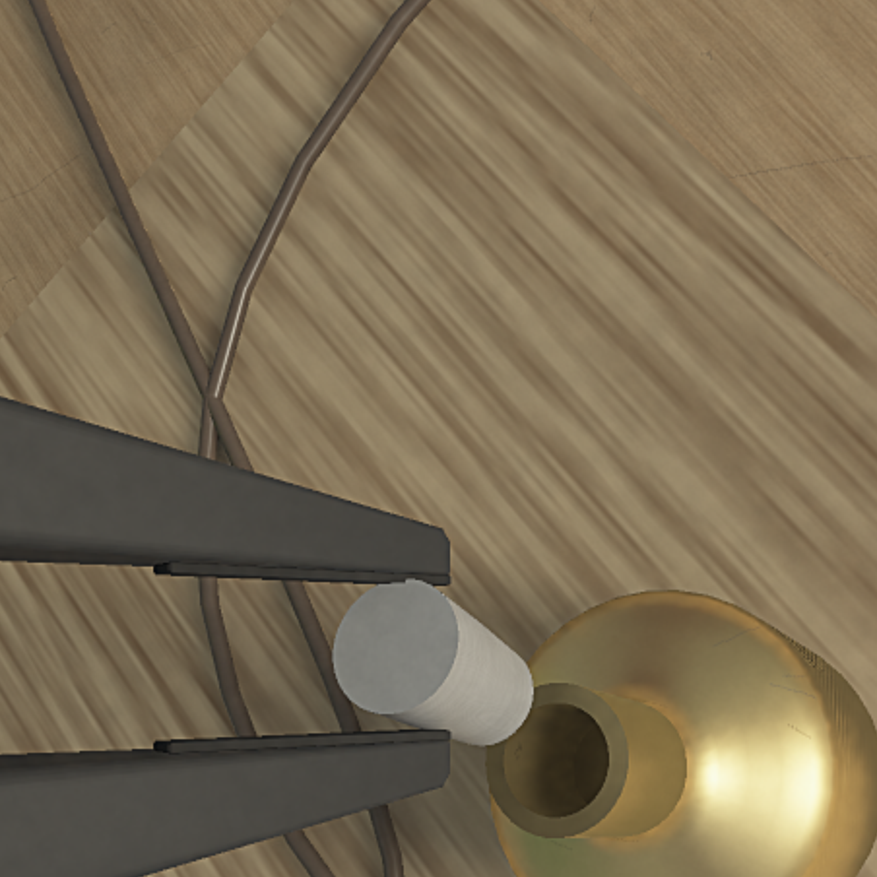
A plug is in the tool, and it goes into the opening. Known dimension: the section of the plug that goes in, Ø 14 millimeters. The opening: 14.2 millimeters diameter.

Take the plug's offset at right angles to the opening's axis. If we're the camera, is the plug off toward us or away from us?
away from us

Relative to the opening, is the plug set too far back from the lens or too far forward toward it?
Too far back from the lens, 8.2 mm.

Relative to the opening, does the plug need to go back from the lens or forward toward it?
Forward toward the lens, 8.2 mm.

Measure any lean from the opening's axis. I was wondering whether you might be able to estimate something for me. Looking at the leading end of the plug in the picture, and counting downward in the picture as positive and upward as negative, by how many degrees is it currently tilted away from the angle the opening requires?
+8°

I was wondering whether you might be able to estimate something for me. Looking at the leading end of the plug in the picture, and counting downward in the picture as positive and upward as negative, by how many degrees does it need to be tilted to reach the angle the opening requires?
-8°

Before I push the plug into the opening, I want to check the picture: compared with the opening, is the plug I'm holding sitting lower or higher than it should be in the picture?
higher

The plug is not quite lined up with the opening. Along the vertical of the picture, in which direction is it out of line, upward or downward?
Upward

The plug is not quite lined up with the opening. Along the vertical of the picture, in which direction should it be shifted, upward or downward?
Downward
